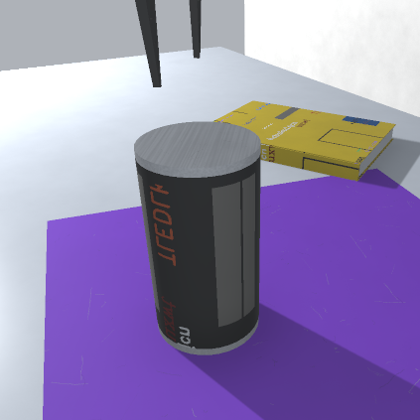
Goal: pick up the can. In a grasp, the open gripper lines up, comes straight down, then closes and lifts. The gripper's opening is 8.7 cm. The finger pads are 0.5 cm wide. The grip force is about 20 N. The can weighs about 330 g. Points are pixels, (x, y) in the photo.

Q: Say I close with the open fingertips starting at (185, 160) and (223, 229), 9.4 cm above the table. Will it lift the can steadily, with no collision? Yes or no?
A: Yes
